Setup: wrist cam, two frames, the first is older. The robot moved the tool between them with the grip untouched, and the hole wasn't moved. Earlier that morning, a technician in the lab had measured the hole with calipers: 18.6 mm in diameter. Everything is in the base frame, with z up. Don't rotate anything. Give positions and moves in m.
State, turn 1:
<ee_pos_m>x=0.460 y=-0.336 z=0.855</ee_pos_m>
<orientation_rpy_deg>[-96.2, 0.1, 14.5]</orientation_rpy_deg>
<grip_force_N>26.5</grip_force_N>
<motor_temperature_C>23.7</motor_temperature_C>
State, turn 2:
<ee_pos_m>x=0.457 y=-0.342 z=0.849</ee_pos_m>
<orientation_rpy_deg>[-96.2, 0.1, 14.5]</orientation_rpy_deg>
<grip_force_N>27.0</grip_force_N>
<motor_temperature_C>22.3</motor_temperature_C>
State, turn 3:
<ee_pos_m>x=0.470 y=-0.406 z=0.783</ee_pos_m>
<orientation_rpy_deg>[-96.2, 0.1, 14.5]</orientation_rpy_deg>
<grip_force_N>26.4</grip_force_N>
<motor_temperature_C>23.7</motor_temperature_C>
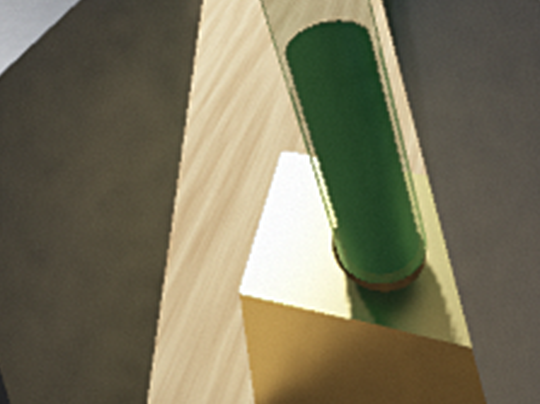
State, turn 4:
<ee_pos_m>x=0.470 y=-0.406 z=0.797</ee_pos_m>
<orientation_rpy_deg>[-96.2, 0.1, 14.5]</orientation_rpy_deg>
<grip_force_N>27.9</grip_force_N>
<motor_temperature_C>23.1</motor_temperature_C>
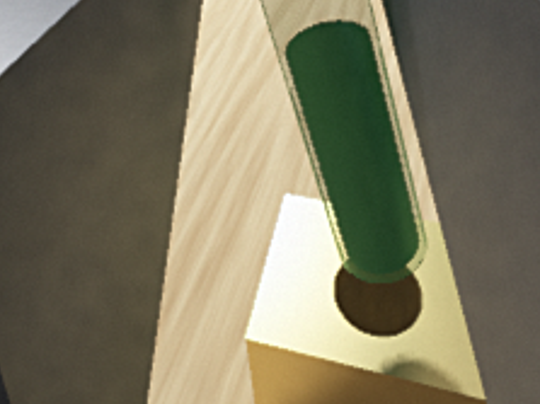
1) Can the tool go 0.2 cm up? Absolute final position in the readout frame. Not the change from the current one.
x=0.470 y=-0.406 z=0.799
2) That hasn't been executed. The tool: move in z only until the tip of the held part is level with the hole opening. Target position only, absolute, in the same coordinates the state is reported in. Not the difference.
x=0.470 y=-0.406 z=0.779
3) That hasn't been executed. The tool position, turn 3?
x=0.470 y=-0.406 z=0.783
